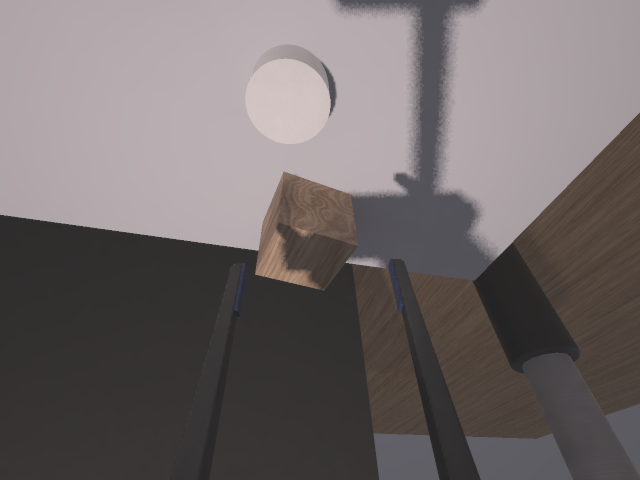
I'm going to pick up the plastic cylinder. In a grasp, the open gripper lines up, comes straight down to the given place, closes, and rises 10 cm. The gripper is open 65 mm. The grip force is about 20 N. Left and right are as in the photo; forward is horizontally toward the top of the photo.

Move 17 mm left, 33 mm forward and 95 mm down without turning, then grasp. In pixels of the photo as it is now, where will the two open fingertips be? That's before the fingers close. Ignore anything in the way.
(230, 106) and (340, 103)

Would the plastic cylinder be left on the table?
No

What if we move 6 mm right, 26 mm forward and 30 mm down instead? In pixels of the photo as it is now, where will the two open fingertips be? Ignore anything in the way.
(258, 180) and (398, 176)

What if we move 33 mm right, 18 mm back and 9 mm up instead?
(320, 303) and (454, 299)

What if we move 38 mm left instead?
(162, 268) and (305, 264)

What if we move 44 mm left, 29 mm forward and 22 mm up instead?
(92, 263) and (284, 258)
